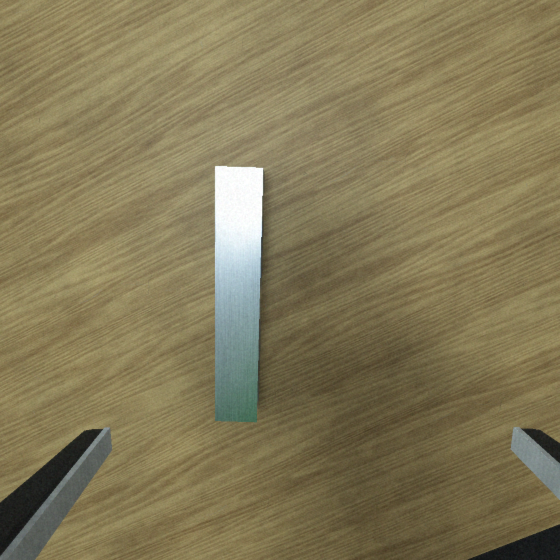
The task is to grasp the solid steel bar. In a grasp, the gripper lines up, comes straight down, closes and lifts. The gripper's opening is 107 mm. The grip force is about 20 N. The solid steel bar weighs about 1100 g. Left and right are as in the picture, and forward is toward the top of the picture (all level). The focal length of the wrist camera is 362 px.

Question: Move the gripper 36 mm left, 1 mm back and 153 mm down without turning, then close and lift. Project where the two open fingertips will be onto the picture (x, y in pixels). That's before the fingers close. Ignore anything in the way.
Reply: [161, 302] and [317, 301]

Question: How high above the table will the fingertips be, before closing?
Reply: 18 mm

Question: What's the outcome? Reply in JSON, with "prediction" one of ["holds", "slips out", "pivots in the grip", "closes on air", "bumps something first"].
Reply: {"prediction": "holds"}

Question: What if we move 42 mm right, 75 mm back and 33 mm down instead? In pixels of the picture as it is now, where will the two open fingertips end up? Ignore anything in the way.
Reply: [272, 557] and [541, 557]

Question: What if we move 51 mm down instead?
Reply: [168, 361] and [432, 360]
